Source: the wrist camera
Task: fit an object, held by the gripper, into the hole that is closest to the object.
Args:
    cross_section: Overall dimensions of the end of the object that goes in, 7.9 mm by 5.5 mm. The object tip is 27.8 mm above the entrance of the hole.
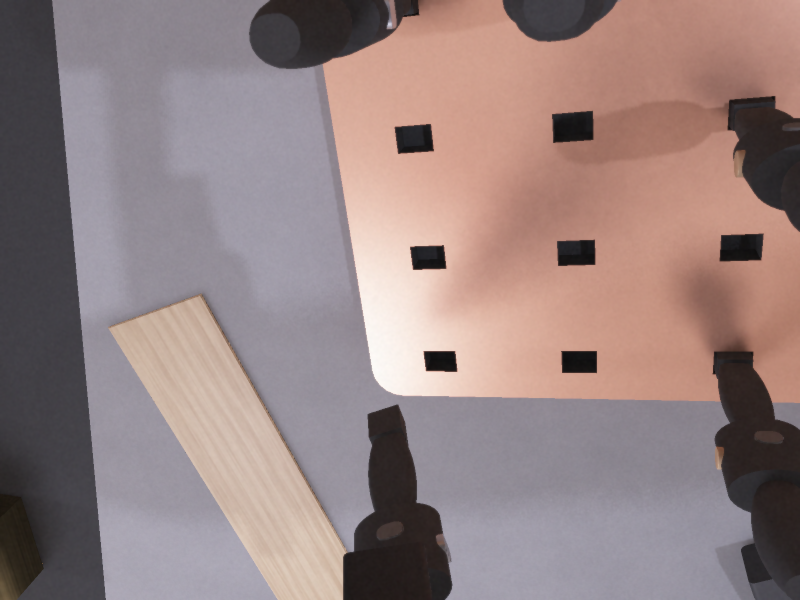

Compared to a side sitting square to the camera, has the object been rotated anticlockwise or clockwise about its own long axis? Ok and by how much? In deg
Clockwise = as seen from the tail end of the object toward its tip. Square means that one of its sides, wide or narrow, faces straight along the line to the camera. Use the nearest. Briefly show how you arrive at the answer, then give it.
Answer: Across its tip, its midline runs from (371, 422) to (401, 412)
Square to the camera, that would run from (370, 419) to (402, 415)
So it's rolled about 14° anticlockwise
Answer: anticlockwise, 14°
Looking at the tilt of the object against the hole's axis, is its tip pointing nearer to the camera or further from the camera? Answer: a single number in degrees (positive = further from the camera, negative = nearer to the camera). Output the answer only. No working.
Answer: 8
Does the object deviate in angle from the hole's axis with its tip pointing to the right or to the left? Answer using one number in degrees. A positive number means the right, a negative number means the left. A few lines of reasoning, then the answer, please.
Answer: Tip at (386, 417)
30 mm back along its center line: (394, 497)
If it were straight, that would be at (351, 499)
The difference has a component of 39.2 px to the right
At about 4.83 px/mm, that's 39.2 / 4.83 = 8.1 mm
Its tail end leans asin(8.1 / 30) = 16° that way, so its tip points to the left
Answer: -16
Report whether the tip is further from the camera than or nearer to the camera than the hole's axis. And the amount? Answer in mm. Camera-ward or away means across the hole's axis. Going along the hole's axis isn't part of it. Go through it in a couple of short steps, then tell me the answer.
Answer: Tip at (386, 417), hole at (440, 361)
Gap along the axis ≈ 27.8 mm
Pushed straight in, it lands at (410, 360)
Its miss has a component of 10.3 px further from the camera
Scale that way ≈ 3.06 px/mm
Offset = 10.3 / 3.06 = 3.4 mm
Answer: further, 3.4 mm
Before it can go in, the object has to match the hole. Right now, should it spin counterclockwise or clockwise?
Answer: clockwise
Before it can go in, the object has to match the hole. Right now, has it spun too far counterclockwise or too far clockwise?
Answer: counterclockwise
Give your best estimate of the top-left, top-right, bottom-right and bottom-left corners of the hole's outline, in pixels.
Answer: (423, 350), (455, 350), (457, 371), (425, 371)
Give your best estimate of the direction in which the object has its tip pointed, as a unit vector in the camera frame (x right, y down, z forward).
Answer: [-0.07, -0.40, 0.91]
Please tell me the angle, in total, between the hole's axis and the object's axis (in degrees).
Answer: 17°
